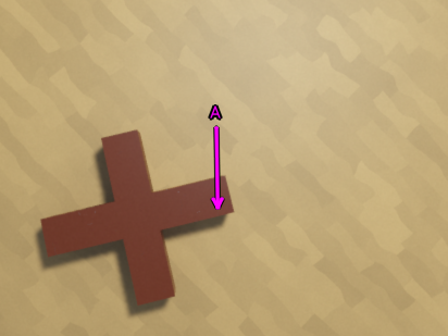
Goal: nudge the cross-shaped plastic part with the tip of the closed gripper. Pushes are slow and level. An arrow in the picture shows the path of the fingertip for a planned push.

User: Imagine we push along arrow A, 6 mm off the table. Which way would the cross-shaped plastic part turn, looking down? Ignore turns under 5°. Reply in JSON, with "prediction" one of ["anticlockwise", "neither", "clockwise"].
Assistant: {"prediction": "clockwise"}
